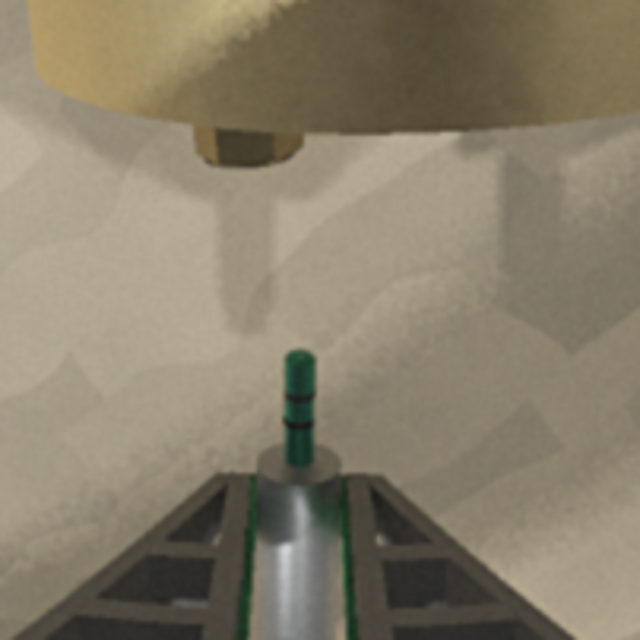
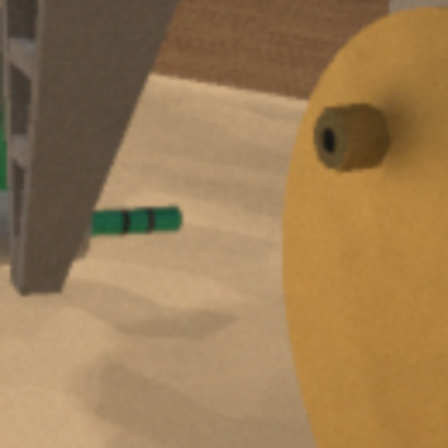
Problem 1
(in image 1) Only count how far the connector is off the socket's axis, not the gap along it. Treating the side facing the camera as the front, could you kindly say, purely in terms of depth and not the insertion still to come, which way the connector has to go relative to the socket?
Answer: Toward the front
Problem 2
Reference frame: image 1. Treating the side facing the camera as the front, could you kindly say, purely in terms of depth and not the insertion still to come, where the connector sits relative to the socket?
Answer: Behind it
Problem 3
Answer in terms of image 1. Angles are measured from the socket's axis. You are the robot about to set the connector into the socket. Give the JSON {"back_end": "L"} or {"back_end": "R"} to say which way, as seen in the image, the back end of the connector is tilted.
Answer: {"back_end": "L"}
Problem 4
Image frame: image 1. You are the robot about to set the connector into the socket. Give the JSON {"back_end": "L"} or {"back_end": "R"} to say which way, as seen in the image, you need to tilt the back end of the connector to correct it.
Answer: {"back_end": "R"}
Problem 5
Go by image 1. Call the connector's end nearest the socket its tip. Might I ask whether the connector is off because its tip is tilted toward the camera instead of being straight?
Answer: No
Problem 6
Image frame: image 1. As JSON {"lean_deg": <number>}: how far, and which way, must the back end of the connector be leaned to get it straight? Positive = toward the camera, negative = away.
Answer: {"lean_deg": -3}
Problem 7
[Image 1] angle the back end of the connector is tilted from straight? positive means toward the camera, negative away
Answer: +3°
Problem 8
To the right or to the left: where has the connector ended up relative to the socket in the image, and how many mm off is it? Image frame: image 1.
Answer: To the right, 2.9 mm
